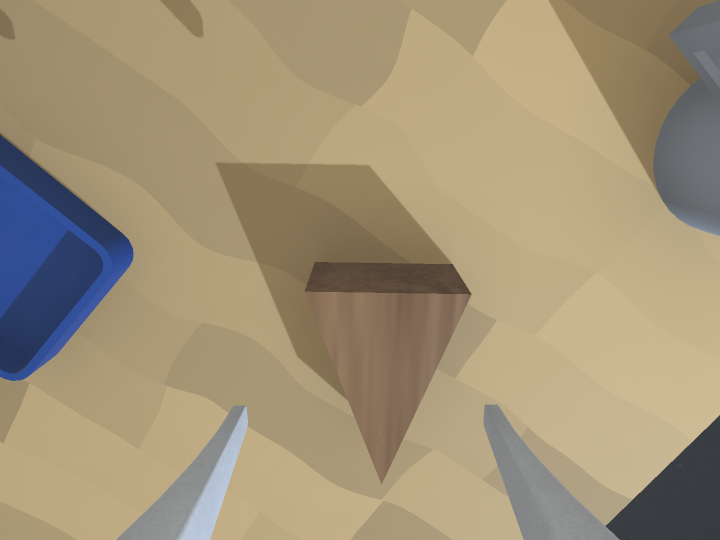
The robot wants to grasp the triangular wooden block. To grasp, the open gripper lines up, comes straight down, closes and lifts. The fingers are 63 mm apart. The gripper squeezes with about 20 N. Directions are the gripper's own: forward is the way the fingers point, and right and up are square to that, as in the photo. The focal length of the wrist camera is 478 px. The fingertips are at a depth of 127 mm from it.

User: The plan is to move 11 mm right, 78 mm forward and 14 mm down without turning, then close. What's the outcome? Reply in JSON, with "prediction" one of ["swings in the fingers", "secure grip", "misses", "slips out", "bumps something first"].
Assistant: {"prediction": "secure grip"}
